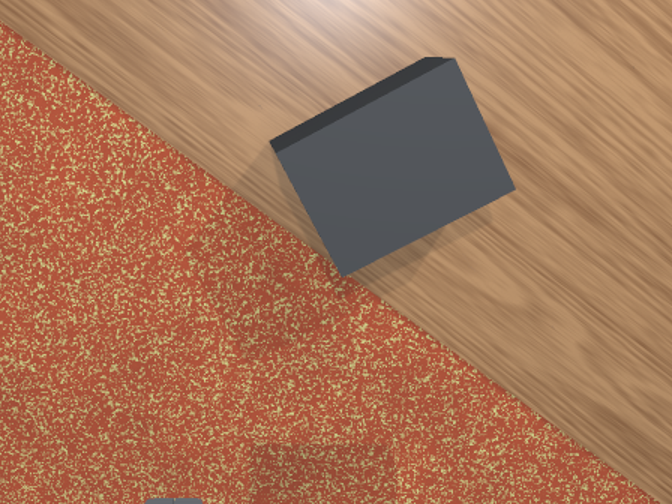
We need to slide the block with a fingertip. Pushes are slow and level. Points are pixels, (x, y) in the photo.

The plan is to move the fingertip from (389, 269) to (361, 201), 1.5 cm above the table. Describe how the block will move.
It slides, and turns clockwise by about 20° (seen from above).
